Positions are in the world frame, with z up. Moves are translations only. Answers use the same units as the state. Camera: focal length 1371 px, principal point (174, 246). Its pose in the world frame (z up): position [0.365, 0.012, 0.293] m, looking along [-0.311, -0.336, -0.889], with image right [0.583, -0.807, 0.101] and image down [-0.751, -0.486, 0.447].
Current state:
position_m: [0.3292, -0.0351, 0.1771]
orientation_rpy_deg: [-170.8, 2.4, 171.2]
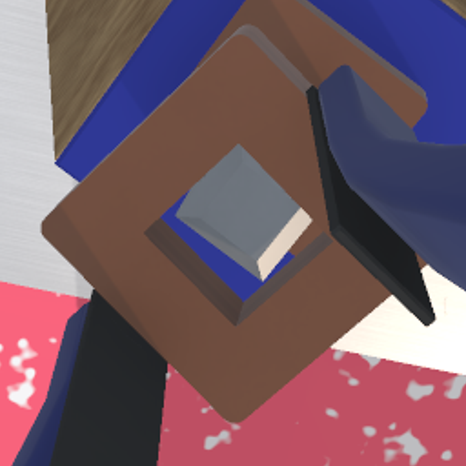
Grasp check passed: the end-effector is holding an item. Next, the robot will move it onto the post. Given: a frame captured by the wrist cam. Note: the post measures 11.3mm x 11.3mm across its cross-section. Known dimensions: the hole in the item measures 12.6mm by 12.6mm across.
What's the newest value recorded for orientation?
[-170.8, 2.4, 171.2]
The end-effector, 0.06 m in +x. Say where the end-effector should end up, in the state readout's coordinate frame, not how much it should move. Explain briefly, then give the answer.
Now at [0.3292, -0.0351, 0.1771]
Move by [0.0600, 0.0000, 0.0000]
x: 0.3292 + 0.0600 = 0.3892
y: -0.0351 + 0.0000 = -0.0351
z: 0.1771 + 0.0000 = 0.1771
Answer: [0.3892, -0.0351, 0.1771]
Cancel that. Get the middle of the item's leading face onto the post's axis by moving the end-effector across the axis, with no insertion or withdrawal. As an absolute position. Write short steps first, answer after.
Now at [0.3292, -0.0351, 0.1771]
Move by [-0.0001, -0.0003, 0.0001]
x: 0.3292 - 0.0001 = 0.3291
y: -0.0351 - 0.0003 = -0.0354
z: 0.1771 + 0.0001 = 0.1772
Answer: [0.3291, -0.0354, 0.1772]
